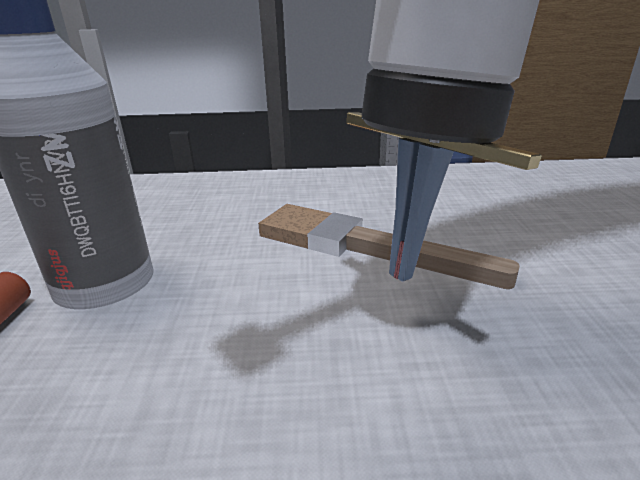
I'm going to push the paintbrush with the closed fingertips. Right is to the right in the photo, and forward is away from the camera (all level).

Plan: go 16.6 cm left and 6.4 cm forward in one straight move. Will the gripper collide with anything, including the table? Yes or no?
Yes
